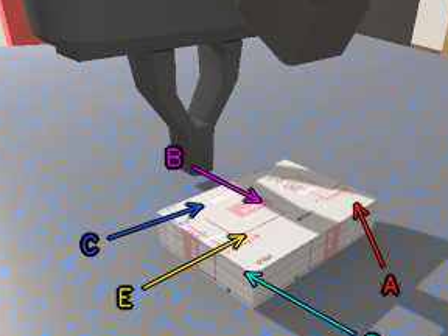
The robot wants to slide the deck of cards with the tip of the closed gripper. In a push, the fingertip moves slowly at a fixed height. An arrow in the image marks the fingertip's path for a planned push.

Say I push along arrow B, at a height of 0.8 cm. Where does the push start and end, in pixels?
From (193, 167) to (259, 201)

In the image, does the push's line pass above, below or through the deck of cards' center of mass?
Above it

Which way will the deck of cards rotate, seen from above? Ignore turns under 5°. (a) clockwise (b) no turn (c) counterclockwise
a
